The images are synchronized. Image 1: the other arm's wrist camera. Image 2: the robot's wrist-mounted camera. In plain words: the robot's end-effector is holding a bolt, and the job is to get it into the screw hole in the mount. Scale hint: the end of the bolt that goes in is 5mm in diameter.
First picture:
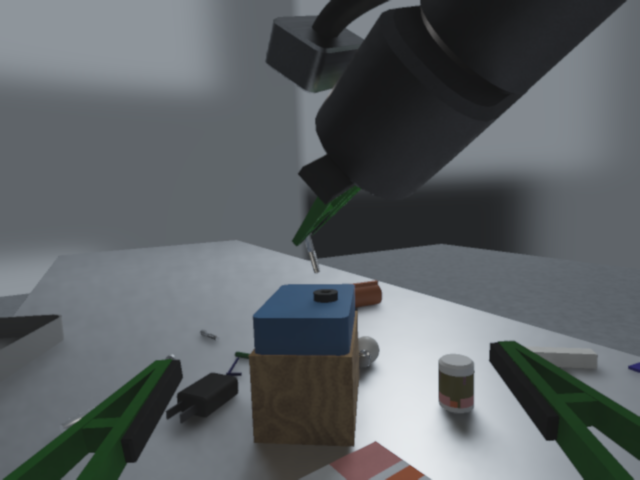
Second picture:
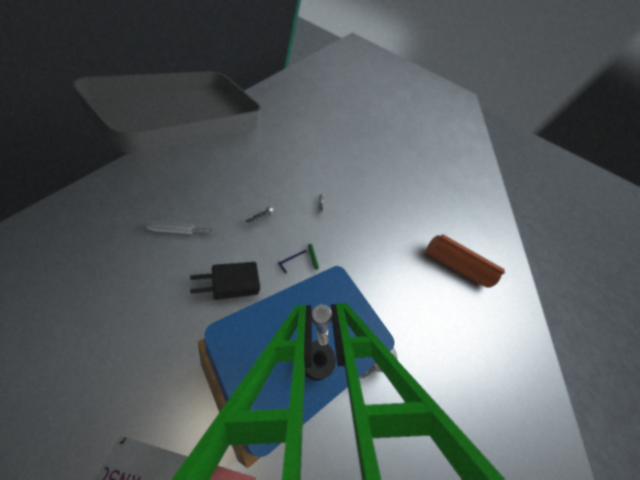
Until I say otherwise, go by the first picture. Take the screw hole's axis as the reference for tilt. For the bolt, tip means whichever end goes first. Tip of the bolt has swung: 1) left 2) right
2

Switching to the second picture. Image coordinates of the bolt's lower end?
(323, 340)

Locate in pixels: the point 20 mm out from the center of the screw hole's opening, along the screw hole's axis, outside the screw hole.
(333, 348)

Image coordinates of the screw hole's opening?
(319, 358)

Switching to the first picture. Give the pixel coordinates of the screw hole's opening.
(325, 291)

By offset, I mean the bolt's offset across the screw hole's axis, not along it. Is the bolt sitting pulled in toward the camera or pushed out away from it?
Pushed out away from the camera, 1 mm.

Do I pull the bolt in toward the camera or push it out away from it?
Pull it in toward the camera, 1 mm.

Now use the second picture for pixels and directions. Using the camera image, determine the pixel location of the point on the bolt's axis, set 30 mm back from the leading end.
(321, 317)

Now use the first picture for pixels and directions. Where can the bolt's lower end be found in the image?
(317, 271)

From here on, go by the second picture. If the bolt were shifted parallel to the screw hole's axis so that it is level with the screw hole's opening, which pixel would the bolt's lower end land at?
(314, 348)

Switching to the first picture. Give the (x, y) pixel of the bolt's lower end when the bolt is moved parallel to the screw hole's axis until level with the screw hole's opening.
(318, 291)

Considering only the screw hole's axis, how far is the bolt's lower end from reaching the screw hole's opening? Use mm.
14 mm

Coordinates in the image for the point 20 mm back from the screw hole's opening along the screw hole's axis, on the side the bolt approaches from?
(324, 264)

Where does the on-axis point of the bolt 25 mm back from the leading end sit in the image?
(308, 240)

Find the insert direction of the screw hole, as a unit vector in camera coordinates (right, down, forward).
[0.03, 0.99, 0.11]

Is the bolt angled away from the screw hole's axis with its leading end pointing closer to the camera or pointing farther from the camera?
farther

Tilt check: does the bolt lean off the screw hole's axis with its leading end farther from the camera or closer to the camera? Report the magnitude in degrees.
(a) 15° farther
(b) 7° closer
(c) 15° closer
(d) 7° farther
a
